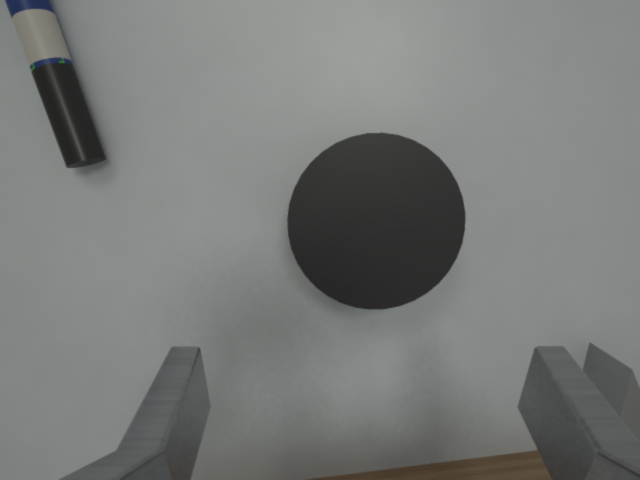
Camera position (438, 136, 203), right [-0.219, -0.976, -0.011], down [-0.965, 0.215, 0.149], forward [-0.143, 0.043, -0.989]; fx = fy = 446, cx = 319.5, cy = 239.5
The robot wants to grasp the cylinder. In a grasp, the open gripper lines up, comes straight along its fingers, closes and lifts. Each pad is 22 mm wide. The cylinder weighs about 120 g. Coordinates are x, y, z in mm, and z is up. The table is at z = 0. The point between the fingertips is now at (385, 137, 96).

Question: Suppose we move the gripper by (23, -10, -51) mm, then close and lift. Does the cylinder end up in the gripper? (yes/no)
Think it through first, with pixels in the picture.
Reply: Open fingertips: (253, 249) and (479, 248)
Their height above the table: 45 mm
Way in: clear.
Between the pads: nothing. They close 2 mm short of it.
Answer: no

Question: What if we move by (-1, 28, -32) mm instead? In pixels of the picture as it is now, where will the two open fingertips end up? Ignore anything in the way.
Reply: (150, 354) and (396, 354)

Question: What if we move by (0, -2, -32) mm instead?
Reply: (236, 333) and (486, 332)

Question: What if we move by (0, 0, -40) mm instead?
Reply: (236, 325) and (473, 325)

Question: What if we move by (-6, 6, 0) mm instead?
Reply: (188, 404) and (505, 404)

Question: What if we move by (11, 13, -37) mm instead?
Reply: (188, 307) and (430, 306)

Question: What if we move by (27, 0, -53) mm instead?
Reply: (225, 245) and (449, 244)
